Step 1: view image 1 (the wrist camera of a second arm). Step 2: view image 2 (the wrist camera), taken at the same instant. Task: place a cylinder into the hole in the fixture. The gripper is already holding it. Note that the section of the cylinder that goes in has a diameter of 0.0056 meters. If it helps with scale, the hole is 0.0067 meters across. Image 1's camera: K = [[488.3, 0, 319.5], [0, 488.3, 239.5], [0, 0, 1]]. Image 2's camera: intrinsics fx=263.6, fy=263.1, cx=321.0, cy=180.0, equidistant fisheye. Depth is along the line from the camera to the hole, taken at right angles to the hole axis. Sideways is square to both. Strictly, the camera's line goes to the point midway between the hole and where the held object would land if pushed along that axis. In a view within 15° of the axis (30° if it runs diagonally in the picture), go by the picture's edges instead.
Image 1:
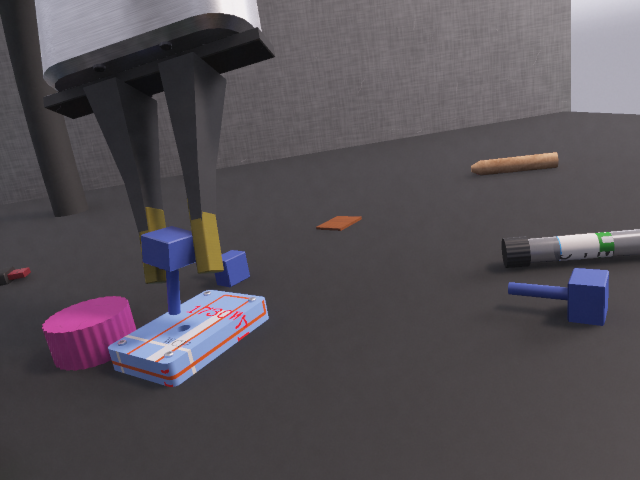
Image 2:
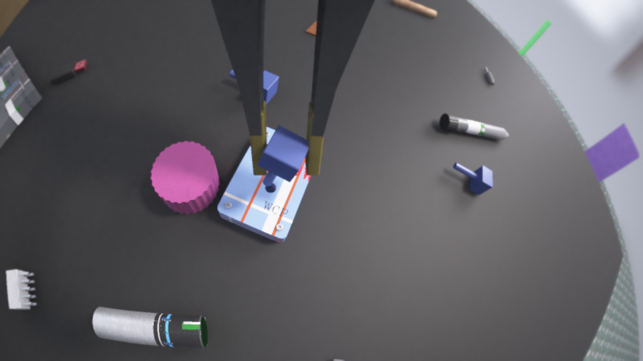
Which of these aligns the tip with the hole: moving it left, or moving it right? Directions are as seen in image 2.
right
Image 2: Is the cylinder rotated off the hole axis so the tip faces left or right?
left
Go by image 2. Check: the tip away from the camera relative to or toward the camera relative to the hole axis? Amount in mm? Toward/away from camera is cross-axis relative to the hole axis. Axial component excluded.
0 mm
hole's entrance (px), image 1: [183, 328]
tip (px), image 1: [174, 312]
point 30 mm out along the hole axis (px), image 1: [167, 268]
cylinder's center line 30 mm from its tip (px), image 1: [171, 251]
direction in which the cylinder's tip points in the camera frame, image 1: [-0.05, 0.95, 0.32]
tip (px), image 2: [267, 181]
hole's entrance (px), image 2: [270, 187]
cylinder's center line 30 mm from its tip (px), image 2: [283, 155]
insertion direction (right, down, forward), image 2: [-0.23, 0.42, 0.88]
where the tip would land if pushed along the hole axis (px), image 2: [266, 187]
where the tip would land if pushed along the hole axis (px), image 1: [178, 328]
